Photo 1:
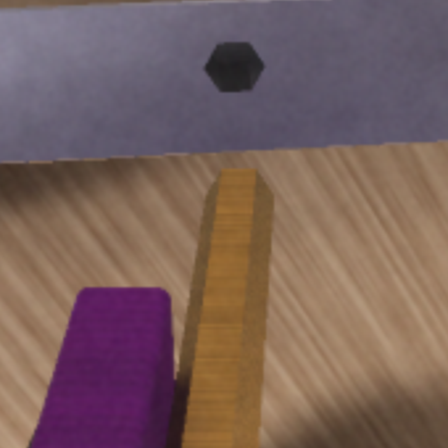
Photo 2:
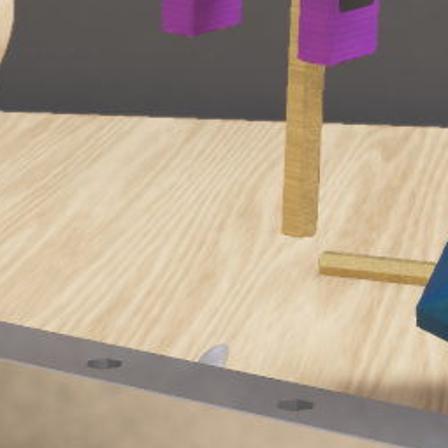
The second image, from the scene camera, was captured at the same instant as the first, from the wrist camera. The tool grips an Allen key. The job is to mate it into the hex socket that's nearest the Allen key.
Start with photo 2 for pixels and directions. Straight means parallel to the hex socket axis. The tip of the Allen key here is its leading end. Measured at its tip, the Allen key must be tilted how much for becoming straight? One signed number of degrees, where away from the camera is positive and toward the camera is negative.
-5°
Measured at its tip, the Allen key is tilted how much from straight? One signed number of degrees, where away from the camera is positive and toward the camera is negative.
+5°
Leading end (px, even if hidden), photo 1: [240, 193]
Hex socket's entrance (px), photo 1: [234, 67]
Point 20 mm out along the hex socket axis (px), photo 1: [238, 136]
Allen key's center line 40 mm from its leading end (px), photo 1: [217, 399]
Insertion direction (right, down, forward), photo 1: [-0.07, -0.51, 0.86]
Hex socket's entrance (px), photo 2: [295, 405]
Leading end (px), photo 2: [299, 233]
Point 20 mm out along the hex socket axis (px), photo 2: [296, 304]
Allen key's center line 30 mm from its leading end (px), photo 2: [306, 82]
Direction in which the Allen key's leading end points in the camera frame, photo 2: [-0.05, 0.98, 0.19]
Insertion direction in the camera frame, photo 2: [-0.02, 0.99, 0.10]
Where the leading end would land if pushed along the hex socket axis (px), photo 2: [296, 405]
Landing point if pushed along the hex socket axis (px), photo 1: [232, 67]
